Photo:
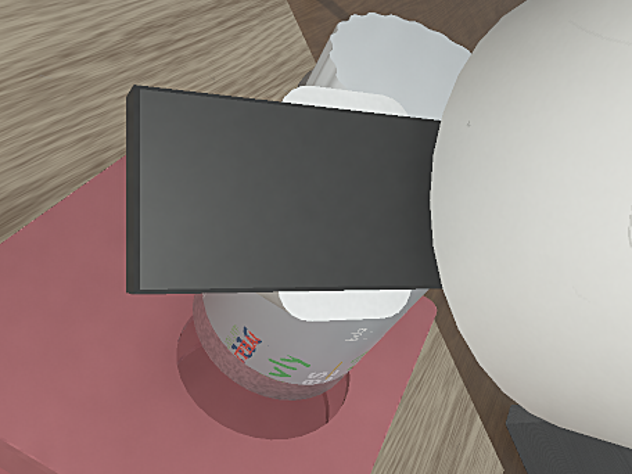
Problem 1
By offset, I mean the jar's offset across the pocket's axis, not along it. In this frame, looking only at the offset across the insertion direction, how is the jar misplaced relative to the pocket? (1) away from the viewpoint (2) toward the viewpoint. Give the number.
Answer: 1

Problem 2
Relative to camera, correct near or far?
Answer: Near

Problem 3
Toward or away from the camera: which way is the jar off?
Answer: Away from the camera

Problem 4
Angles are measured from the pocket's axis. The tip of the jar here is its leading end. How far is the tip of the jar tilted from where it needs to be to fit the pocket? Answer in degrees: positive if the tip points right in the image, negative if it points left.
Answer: -9°

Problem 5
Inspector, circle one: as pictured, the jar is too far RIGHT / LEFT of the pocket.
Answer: Left

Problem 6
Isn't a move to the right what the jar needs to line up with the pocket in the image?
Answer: Yes

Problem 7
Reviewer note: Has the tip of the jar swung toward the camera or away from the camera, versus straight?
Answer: The tip has swung 4° away from the camera.
